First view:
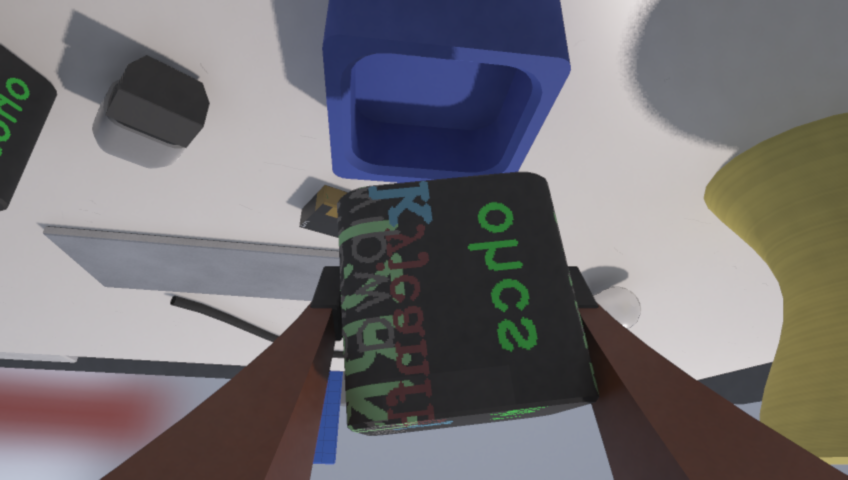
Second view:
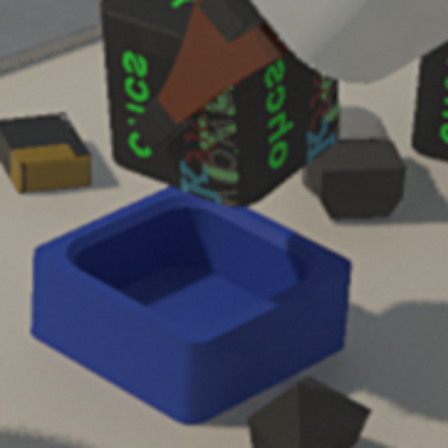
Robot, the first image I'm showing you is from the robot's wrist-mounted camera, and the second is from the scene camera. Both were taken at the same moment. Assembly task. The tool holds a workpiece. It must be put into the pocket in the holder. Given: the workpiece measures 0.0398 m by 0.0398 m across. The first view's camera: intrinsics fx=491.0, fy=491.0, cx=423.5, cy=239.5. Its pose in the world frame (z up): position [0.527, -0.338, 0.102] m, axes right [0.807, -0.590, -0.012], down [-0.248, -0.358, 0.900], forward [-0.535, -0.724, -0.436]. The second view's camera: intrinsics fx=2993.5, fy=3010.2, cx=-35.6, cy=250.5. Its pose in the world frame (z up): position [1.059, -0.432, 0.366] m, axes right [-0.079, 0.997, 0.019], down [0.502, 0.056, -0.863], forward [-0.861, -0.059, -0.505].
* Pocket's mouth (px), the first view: (434, 128)
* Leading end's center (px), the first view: (440, 224)
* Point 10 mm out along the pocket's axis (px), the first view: (434, 161)
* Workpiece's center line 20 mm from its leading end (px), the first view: (452, 315)
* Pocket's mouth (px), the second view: (192, 257)
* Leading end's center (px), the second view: (226, 147)
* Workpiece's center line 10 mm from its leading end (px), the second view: (224, 108)
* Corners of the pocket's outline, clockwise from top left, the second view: (59, 252), (189, 192), (325, 262), (195, 327)
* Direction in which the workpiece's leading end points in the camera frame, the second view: [0.10, 0.83, 0.56]
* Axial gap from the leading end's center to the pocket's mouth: 32 mm
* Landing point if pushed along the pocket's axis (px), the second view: (217, 271)
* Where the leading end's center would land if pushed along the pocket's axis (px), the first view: (440, 107)

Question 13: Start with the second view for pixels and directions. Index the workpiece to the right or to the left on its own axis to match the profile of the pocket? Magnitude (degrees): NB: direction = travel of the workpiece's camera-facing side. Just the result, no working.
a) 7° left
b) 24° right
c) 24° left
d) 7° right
a

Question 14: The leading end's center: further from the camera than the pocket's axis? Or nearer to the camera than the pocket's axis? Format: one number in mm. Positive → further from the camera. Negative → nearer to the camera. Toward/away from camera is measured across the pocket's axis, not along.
-6

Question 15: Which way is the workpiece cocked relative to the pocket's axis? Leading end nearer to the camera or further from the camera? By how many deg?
Further, 4°

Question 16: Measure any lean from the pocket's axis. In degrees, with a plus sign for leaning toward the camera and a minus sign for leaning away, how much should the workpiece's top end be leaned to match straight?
-4°

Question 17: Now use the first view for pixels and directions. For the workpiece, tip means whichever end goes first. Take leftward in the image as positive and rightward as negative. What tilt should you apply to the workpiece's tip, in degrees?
-7°

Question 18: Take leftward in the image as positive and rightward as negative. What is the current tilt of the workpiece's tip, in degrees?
7°
